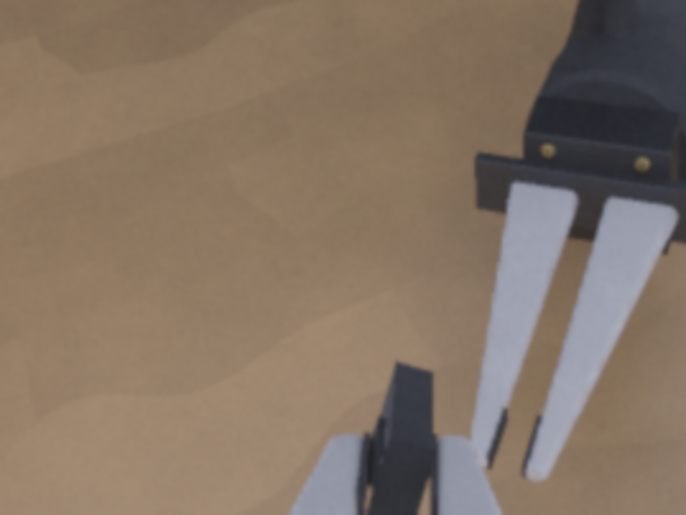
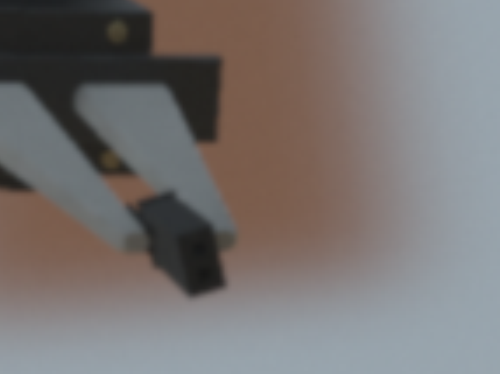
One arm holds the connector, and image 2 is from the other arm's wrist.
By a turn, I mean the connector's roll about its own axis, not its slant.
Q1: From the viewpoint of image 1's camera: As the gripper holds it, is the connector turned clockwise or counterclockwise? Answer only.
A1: clockwise

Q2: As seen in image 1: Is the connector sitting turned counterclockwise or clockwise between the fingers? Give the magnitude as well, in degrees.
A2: clockwise, 16°

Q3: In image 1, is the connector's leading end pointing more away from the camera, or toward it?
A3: away

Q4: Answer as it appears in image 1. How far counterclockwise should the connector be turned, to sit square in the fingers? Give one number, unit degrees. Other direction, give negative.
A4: 16
